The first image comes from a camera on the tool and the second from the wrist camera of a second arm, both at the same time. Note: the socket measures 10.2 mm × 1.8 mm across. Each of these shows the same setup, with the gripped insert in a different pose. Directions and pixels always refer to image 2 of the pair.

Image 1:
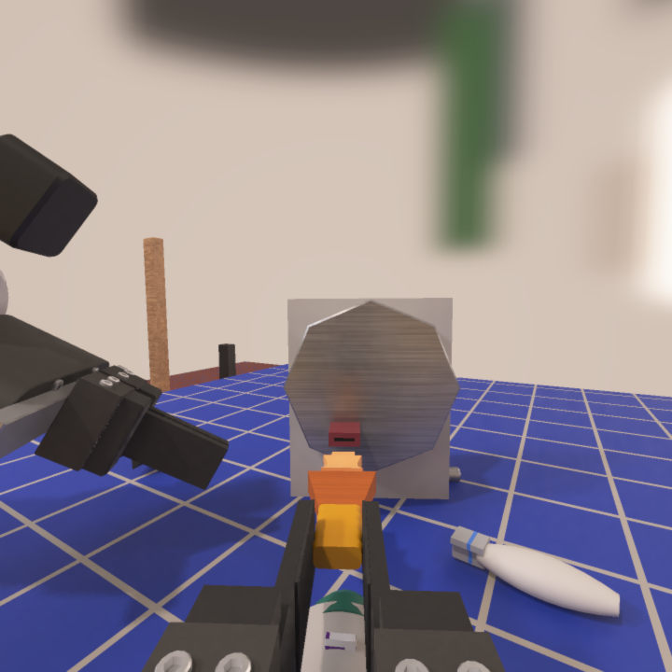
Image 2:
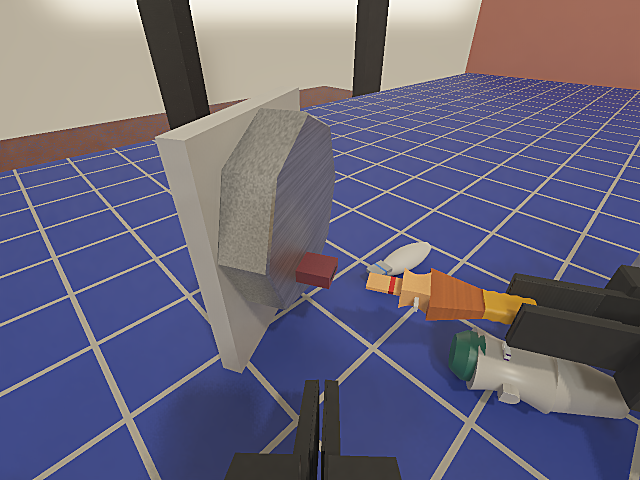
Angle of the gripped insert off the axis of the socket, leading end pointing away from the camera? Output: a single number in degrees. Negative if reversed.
0
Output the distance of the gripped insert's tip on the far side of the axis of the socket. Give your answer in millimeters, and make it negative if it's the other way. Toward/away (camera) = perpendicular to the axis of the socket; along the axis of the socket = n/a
0
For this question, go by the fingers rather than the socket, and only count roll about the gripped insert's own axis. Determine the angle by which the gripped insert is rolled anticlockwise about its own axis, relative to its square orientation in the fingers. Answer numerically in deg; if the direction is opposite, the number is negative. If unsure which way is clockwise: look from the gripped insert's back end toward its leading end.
0
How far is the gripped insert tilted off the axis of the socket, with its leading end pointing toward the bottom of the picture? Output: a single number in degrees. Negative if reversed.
0
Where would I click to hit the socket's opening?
(333, 273)
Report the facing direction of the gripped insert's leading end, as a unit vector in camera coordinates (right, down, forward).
[-0.95, -0.17, 0.25]

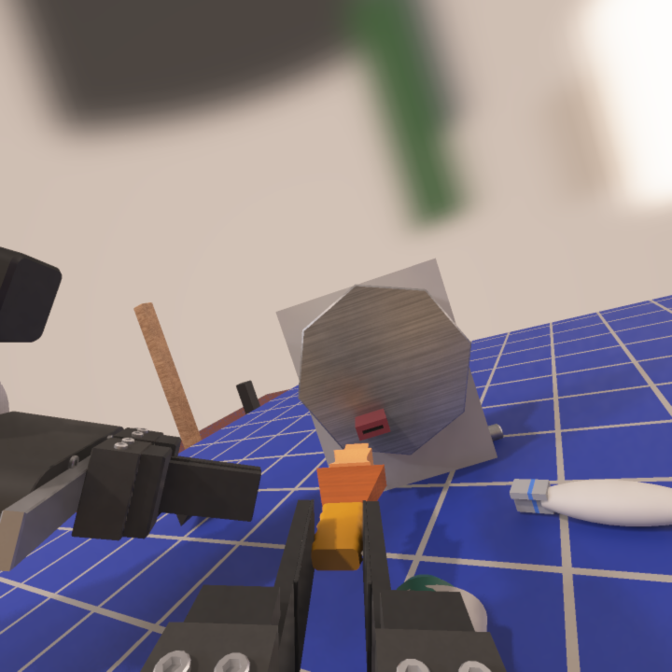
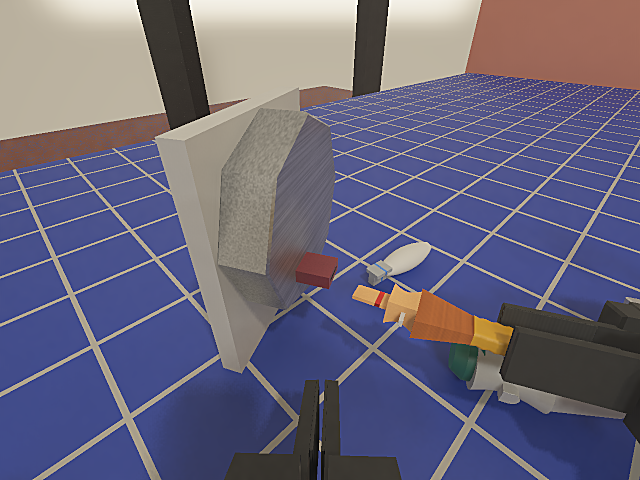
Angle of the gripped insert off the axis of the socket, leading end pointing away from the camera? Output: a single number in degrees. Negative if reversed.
4
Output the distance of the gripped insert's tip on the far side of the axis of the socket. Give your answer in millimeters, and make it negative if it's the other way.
-6
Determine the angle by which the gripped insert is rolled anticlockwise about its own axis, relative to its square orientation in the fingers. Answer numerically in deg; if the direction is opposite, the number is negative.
7
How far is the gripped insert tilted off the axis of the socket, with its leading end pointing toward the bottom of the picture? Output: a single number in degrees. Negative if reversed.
-6
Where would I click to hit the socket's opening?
(333, 273)
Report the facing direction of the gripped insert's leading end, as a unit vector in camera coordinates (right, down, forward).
[-0.91, -0.26, 0.32]
